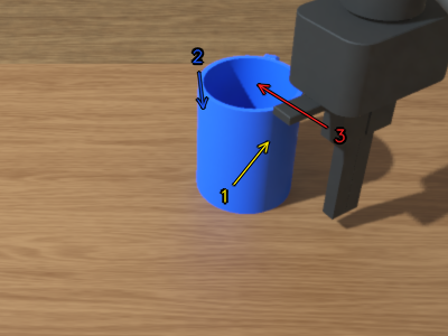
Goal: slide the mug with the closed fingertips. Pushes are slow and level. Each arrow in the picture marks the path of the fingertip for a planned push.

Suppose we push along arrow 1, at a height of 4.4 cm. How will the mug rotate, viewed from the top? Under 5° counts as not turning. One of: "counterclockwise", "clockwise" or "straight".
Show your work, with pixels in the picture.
The push goes from [233, 184] to [267, 142].
In the picture, it goes mostly up.
The center of mass is at [248, 136].
The push's line passes right of the center of mass.
Pushing up, right of the center of mass, turns it counterclockwise.
Answer: counterclockwise
